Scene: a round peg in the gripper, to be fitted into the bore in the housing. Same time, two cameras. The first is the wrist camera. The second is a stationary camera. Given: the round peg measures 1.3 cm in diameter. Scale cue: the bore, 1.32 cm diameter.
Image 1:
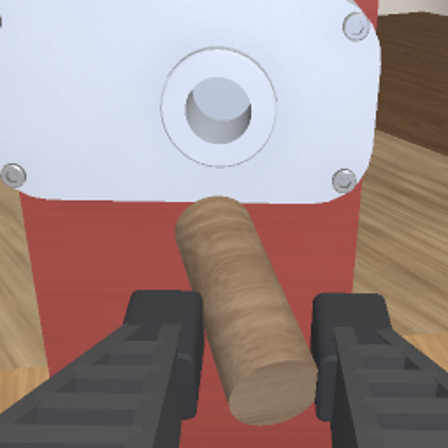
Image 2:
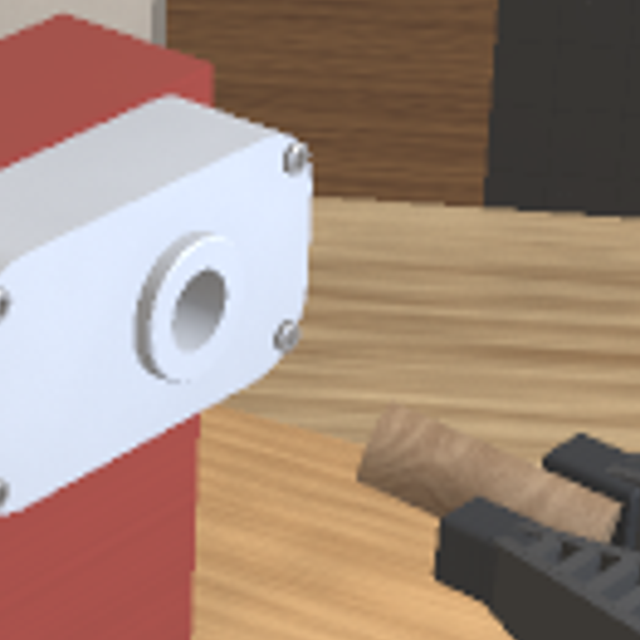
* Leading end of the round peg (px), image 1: [212, 228]
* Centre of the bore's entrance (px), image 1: [218, 111]
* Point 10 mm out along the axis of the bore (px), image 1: [215, 125]
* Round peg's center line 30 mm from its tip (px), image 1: [261, 355]
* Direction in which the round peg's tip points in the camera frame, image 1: [-0.27, -0.69, 0.67]
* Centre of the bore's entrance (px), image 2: [199, 310]
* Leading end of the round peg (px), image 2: [375, 441]
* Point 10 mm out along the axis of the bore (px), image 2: [250, 330]
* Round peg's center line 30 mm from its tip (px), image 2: [558, 524]
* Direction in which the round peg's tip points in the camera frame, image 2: [-0.89, -0.41, 0.21]
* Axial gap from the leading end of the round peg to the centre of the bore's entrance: 33.7 mm
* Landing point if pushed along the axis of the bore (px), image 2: [199, 371]
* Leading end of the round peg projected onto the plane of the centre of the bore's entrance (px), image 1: [222, 163]
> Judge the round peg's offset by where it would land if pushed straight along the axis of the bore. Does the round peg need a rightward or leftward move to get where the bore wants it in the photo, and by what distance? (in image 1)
Leftward, 2.6 mm
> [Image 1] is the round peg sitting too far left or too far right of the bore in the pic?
too far right
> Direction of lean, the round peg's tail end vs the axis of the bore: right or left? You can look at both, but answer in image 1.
Right
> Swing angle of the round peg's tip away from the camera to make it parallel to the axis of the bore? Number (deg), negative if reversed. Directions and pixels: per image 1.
11
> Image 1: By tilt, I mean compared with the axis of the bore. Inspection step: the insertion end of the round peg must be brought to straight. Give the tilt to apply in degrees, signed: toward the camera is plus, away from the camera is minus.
-11°
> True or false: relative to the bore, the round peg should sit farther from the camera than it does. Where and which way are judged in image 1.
False
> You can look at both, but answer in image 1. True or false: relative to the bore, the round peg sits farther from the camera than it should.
True
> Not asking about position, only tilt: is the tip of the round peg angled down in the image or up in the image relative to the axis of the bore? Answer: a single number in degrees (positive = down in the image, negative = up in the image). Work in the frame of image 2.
-3
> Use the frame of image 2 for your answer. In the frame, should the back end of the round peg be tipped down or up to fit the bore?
up
